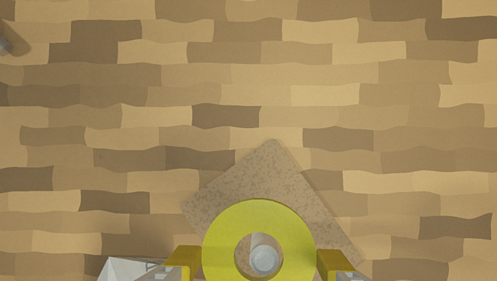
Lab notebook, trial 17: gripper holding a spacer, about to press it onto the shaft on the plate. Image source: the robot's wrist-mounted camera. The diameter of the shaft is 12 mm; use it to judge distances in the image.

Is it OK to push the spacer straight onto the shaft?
No. Move the spacer 5.7 mm toward the bottom of the picture. Then guide it straight on.
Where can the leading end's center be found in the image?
(258, 253)
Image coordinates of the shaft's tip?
(264, 261)
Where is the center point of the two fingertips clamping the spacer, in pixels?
(258, 256)
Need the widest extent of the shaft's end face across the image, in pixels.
20
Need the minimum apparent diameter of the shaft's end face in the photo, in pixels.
20
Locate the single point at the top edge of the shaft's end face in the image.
(264, 251)
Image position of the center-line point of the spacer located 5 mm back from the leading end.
(258, 256)
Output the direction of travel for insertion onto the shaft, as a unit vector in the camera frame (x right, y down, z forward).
[0.03, 0.02, 1.00]
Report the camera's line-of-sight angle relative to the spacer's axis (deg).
15
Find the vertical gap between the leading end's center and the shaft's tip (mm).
10.1
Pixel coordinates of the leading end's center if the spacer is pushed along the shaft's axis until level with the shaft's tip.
(259, 246)
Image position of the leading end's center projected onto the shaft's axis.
(264, 268)
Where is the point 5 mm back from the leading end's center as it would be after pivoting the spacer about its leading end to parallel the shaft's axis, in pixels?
(258, 256)
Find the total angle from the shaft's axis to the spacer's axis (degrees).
2
